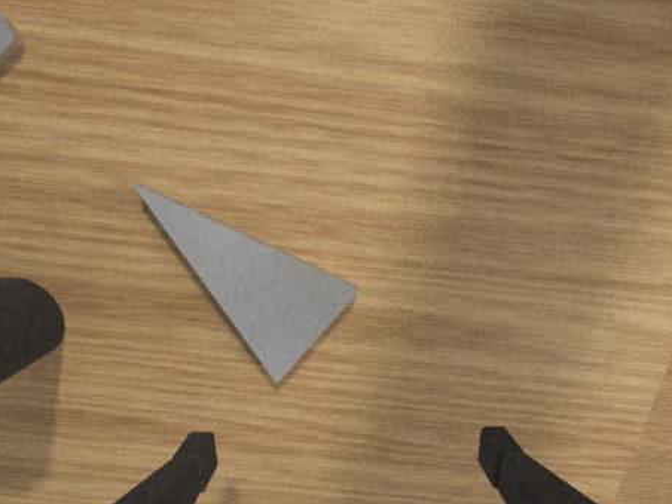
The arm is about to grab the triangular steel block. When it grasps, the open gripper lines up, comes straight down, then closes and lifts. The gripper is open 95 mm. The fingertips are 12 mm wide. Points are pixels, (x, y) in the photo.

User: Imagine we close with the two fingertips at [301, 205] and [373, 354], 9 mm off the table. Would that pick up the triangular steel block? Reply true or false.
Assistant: false
